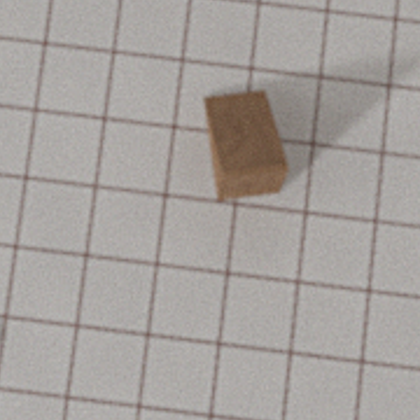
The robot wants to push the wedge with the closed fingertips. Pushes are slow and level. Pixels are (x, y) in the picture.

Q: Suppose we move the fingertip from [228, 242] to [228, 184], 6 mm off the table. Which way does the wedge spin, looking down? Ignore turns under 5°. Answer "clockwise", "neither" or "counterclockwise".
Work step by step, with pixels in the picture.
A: In the picture, it goes mostly up.
The center of mass is at [245, 152]. Projected to the push's height, it's at [244, 157].
The push's line passes left of the center of mass.
Pushing up, left of the center of mass, turns it clockwise.
Answer: clockwise
